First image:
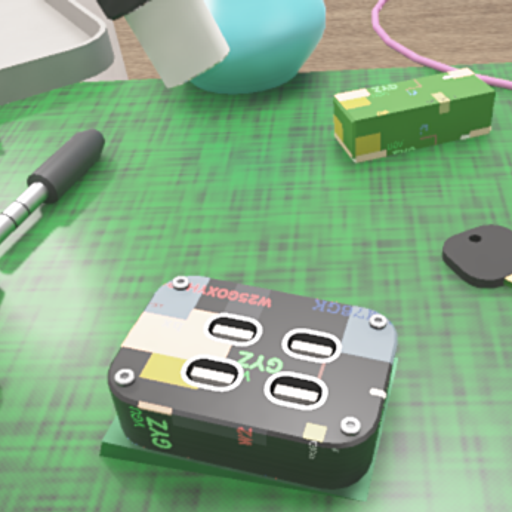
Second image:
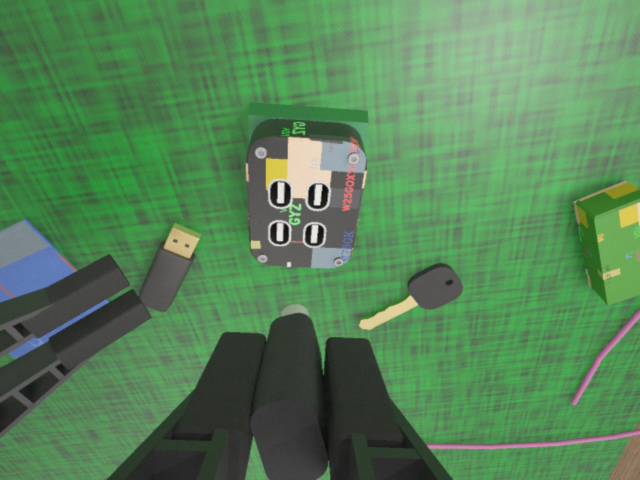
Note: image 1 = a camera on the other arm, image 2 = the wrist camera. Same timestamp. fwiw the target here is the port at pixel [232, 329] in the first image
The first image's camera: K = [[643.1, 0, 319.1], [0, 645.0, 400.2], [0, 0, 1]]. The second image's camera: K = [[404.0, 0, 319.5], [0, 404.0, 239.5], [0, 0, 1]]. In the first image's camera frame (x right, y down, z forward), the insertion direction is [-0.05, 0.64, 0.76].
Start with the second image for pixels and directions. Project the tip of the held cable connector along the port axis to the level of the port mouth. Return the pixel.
[301, 195]
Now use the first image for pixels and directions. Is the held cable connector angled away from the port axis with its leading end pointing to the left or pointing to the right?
right
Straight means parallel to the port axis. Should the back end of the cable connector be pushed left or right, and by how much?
Right, 27°
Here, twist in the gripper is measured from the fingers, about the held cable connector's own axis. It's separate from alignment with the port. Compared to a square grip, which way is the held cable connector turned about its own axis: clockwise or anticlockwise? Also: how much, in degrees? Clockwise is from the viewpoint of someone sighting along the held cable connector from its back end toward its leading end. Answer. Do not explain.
18° anticlockwise
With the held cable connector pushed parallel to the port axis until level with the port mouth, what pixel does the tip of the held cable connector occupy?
[225, 348]
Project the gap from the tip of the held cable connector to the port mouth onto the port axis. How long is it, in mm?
59.8 mm
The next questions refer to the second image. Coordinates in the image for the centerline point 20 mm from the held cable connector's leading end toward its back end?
[294, 361]
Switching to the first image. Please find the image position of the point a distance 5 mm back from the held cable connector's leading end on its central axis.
[179, 36]
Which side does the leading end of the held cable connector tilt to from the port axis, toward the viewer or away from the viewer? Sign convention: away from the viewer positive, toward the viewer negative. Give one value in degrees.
-10
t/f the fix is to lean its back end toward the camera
true
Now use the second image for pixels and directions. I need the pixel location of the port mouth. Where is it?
[318, 196]
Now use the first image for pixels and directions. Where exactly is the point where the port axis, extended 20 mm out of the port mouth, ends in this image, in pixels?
[227, 258]
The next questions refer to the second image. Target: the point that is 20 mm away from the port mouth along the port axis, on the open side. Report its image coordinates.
[318, 229]
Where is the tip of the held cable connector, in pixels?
[297, 324]
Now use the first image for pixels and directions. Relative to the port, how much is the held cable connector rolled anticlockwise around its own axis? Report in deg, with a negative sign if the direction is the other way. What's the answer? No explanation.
18
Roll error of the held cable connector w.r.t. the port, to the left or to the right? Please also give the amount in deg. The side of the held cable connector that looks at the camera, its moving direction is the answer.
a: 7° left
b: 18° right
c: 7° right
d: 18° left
b
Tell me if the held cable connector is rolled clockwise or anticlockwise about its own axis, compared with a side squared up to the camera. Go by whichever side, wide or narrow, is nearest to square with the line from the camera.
clockwise
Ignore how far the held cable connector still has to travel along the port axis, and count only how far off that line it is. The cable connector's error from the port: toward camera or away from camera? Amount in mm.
Toward camera, 5.9 mm.
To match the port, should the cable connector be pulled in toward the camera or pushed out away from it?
Pushed out
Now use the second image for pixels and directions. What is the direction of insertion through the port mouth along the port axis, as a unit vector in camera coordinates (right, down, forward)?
[-0.02, -0.64, 0.77]
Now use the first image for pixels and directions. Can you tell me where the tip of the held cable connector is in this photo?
[198, 69]
